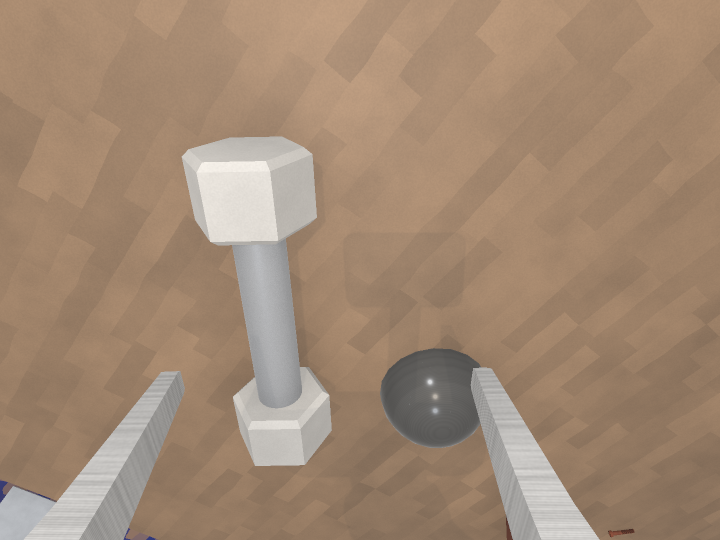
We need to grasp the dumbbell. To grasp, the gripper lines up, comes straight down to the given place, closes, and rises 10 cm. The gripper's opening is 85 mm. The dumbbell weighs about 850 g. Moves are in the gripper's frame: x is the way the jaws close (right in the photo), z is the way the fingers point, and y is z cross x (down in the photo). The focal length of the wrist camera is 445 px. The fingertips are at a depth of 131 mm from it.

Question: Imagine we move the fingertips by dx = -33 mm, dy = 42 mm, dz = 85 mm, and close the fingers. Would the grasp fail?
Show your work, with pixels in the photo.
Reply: Open fingertips: [190, 325] and [358, 323]
Their height above the table: 23 mm
Way in: clear.
The fingers overlap it by 13 mm from their tips.
Width at the pads: 23 mm
Once gripped, the pads press on it head-on.
Weight: about 850 g
Center of mass: [269, 317], 5 mm horizontally from the middle of where it's gripped
The pads can hold that.
Answer: No.
